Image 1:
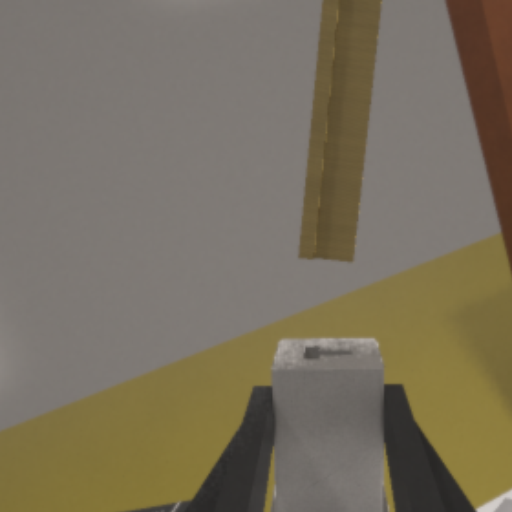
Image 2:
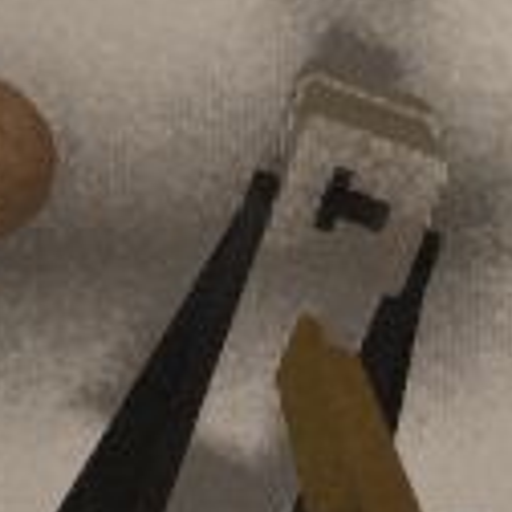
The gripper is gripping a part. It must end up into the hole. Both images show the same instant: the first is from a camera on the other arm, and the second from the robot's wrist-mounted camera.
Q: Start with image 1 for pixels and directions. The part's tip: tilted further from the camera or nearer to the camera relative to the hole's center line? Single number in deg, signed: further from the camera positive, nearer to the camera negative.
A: -1
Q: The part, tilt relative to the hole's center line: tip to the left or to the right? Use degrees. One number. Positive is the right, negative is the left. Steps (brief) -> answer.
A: Tip at (327, 258)
30 mm back along its center line: (343, 103)
If it were straight, that would be at (325, 102)
The difference has a component of 17.4 px to the right
At about 5.22 px/mm, that's 17.4 / 5.22 = 3.3 mm
Its tail end leans asin(3.3 / 30) = 6° that way, so its tip points to the left
Answer: -6
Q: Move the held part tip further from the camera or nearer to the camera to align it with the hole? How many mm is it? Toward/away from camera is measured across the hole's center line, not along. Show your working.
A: Image 1: tip at (327, 258), hole at (327, 351)
Image 2: tip at (319, 355), hole at (355, 208)
Let g be the gap along the axis, d the offset away from image 1's camera, and s the offset to the right in image 1
s ≈ 0.1 mm
In image 1 it looks 18.6 mm out along the axis: 0.96 g + 0.28 d = 18.6
In image 2 it looks 21.5 mm out along the axis: 0.24 g - 0.87 d + 0.44 s = 21.5
Solving: g = 24.6 mm, d = -17.9 mm
Answer: 17.9 mm further
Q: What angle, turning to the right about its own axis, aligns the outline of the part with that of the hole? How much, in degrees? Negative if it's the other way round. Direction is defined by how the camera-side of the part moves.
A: 4
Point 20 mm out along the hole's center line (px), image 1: (327, 268)
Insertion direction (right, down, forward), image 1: [0.00, 0.98, 0.19]
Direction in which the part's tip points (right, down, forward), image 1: [-0.11, 0.98, 0.16]
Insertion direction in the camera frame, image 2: [-0.08, -0.34, 0.94]
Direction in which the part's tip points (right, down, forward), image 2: [-0.19, -0.35, 0.92]
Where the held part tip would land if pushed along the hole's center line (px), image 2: (319, 306)
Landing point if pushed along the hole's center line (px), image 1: (328, 376)
